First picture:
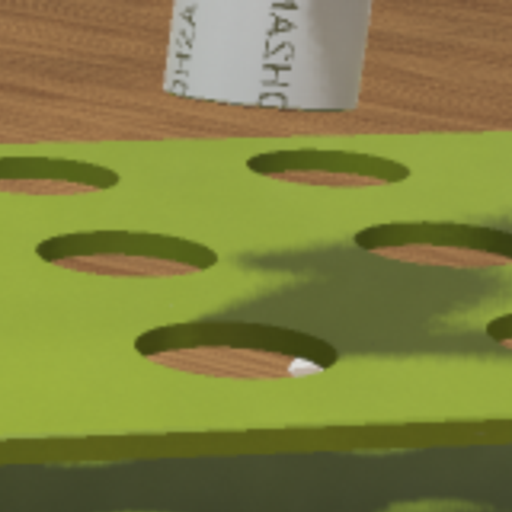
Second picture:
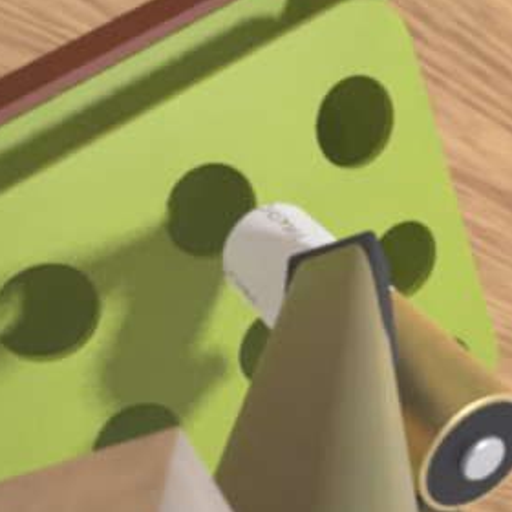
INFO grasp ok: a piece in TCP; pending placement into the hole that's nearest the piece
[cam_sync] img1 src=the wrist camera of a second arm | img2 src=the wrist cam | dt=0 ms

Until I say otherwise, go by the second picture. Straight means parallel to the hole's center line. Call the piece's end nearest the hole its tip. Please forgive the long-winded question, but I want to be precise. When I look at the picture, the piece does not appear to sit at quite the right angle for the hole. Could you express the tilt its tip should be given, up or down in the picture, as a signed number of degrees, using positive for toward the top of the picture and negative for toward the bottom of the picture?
-8°
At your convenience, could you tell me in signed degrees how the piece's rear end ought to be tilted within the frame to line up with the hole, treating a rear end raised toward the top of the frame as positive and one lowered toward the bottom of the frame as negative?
+8°
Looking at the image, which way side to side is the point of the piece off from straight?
Right
